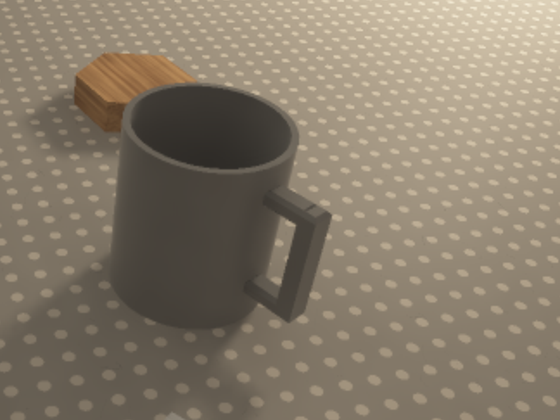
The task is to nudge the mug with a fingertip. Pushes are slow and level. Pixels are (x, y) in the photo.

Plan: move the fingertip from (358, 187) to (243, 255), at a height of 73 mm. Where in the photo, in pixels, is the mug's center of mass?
(204, 221)

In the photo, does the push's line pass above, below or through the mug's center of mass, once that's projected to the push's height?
Below it

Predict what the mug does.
It slides, and turns clockwise by about 45° (seen from above).
